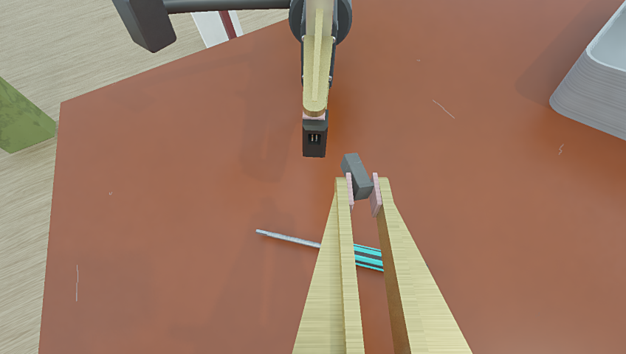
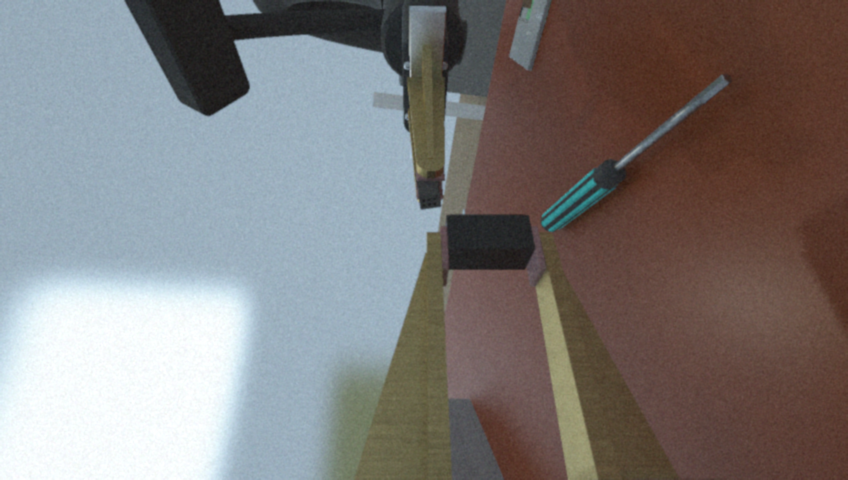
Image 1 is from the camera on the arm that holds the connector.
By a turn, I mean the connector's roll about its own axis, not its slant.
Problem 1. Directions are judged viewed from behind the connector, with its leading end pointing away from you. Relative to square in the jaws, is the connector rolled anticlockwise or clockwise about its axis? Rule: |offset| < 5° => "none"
Clockwise
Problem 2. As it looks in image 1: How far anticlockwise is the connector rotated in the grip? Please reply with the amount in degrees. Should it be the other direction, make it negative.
-8.2
